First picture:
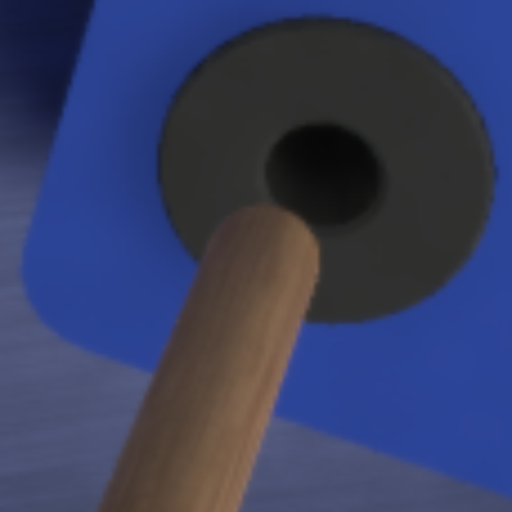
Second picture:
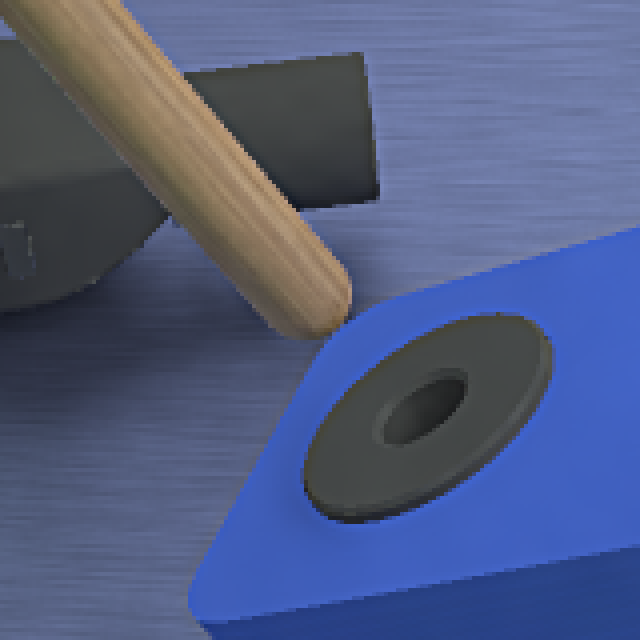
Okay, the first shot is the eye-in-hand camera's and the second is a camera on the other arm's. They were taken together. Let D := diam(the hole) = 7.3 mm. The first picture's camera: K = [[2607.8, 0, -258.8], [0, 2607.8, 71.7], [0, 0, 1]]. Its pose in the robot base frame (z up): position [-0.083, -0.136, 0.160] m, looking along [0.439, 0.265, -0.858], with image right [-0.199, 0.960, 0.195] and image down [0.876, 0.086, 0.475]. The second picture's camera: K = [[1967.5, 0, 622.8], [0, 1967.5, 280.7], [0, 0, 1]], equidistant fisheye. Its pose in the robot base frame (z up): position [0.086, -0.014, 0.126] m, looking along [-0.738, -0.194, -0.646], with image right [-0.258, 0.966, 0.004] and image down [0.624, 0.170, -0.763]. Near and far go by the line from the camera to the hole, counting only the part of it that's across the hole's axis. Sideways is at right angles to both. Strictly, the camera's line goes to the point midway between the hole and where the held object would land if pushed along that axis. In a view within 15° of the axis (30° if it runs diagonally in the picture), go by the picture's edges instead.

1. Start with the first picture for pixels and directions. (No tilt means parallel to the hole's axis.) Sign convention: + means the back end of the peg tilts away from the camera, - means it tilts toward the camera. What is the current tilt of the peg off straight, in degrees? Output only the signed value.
+5
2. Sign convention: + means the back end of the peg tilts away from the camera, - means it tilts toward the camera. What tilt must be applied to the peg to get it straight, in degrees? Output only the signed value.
-5
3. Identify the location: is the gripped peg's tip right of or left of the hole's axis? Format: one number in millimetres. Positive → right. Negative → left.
-1.9
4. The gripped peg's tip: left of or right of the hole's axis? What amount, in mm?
left, 1.9 mm
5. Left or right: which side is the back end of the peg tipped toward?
Left
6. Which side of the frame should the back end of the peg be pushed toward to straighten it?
Right
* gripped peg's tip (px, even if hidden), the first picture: (272, 234)
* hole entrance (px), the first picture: (321, 178)
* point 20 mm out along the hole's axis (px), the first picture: (282, 319)
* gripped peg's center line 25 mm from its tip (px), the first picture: (187, 459)
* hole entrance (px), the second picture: (420, 406)
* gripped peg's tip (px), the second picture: (332, 325)
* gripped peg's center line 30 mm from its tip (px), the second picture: (67, 18)
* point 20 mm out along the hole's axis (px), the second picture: (270, 199)
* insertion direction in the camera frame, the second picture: [0.48, 0.75, 0.46]
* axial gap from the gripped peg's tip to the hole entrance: 9.0 mm
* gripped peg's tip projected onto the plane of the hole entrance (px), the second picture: (398, 415)
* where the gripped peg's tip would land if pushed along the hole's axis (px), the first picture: (290, 174)
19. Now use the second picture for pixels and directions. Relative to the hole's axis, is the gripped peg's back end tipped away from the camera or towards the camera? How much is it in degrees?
towards, 2°
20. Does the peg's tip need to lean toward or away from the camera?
It needs to lean toward the camera.
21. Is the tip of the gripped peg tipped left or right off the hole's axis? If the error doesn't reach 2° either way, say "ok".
right
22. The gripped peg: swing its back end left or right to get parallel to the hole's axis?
right
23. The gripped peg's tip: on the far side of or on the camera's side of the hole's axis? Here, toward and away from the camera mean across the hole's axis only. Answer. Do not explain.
far side
